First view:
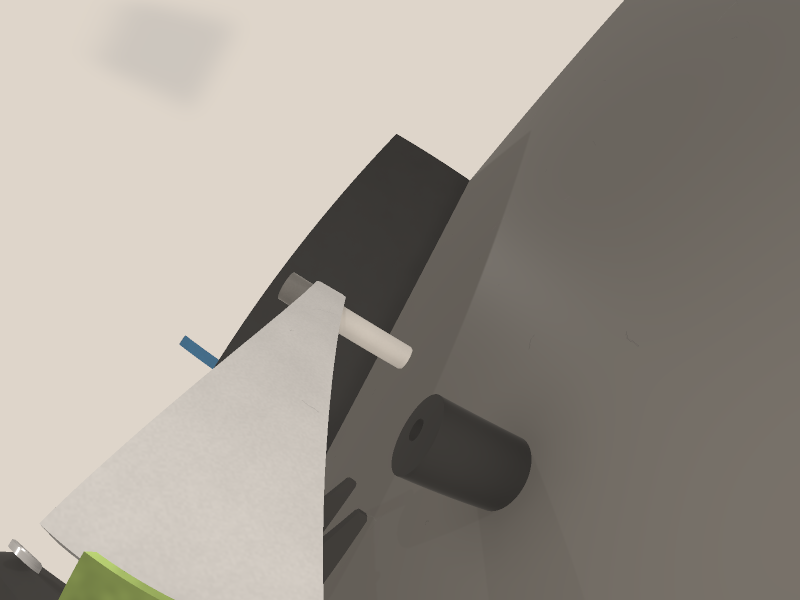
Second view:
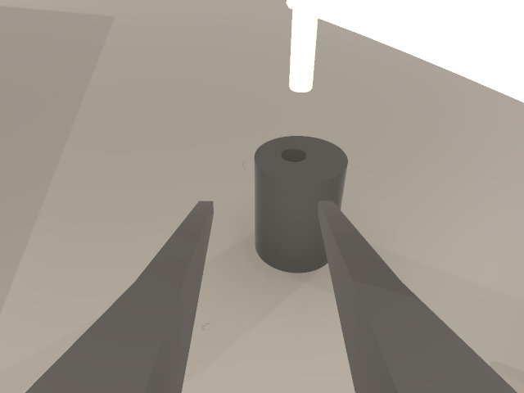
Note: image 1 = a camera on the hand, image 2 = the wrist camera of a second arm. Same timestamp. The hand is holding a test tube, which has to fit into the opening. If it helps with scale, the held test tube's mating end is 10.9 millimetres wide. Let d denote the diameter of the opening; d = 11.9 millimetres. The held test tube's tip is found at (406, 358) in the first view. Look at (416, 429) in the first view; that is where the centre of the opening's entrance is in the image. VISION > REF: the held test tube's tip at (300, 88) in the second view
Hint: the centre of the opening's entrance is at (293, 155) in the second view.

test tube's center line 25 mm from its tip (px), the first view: (356, 329)
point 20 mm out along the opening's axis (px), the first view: (378, 410)
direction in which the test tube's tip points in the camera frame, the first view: [0.84, 0.52, 0.12]
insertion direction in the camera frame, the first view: [0.84, 0.52, 0.12]
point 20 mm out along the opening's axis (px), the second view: (296, 113)
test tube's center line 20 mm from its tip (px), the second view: (303, 44)
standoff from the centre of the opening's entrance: 0.0212 m
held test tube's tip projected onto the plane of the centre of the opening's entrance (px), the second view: (298, 129)
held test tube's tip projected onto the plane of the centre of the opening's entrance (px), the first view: (445, 381)

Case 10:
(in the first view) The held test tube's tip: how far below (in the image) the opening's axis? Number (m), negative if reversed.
-0.0258

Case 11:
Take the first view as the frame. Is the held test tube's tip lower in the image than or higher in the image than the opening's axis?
higher

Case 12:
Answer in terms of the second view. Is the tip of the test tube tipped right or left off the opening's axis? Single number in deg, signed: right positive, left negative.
0.0
